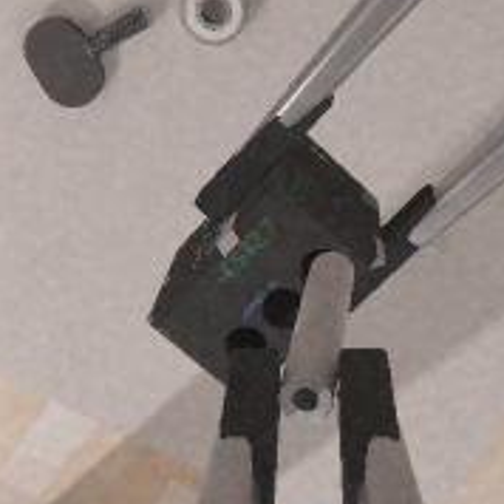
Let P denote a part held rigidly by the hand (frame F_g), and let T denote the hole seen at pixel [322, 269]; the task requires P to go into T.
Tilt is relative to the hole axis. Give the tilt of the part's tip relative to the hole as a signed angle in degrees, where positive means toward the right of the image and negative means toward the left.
+4°
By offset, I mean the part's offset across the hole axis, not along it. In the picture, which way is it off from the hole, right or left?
right
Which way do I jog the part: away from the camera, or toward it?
away
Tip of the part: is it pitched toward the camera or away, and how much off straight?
Toward, 3°
